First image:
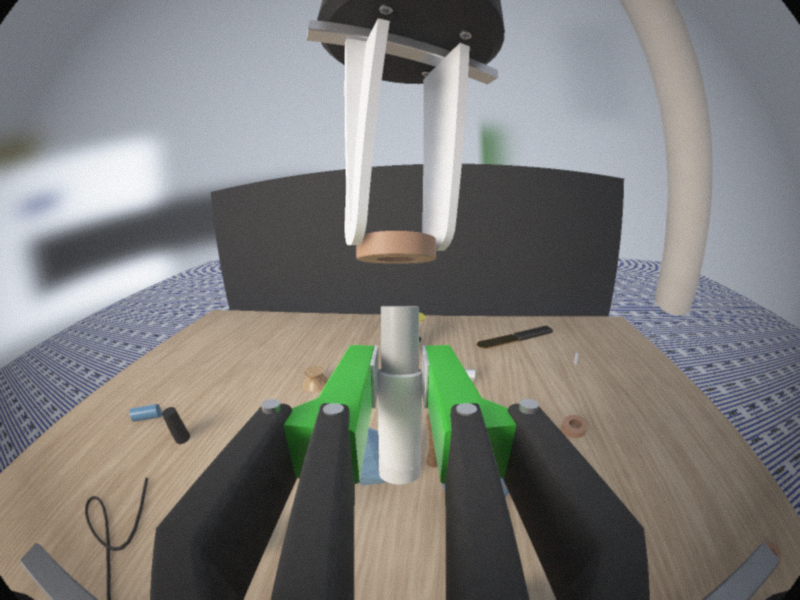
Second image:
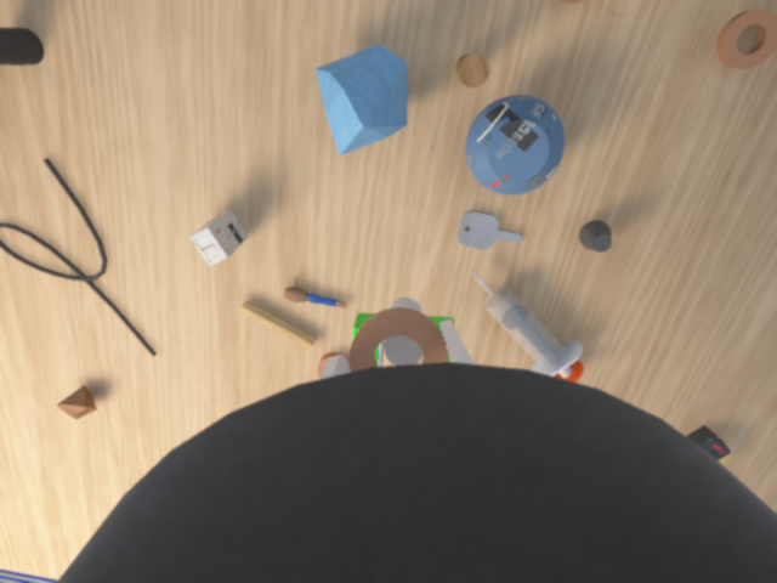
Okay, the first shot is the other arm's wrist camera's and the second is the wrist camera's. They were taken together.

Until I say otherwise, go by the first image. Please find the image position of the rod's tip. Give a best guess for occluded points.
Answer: x=400, y=306
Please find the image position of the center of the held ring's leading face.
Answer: x=396, y=259
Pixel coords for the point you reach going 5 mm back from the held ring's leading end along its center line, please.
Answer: x=396, y=246
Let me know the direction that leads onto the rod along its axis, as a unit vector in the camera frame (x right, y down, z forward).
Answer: [0.00, 1.00, 0.01]
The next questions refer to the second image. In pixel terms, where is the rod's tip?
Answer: x=403, y=347
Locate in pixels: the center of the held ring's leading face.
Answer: x=399, y=354
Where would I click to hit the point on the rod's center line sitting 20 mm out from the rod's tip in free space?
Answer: x=403, y=362
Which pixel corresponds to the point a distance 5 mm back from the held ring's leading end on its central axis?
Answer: x=399, y=358
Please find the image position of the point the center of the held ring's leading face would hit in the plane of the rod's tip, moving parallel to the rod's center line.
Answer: x=400, y=341
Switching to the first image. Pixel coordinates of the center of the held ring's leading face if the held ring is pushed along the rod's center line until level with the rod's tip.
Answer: x=396, y=306
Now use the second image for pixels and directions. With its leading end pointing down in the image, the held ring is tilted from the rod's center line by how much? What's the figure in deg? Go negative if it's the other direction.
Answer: 0
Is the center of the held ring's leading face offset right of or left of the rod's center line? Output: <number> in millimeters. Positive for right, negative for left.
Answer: -1.3
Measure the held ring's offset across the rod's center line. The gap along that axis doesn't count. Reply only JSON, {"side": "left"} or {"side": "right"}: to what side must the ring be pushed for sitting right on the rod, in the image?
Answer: {"side": "right"}
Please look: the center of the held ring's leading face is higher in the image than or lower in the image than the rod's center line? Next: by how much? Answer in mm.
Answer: higher, 2.1 mm
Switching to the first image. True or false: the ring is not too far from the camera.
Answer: False
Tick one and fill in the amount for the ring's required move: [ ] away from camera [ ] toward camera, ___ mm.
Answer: Toward camera, 2.0 mm
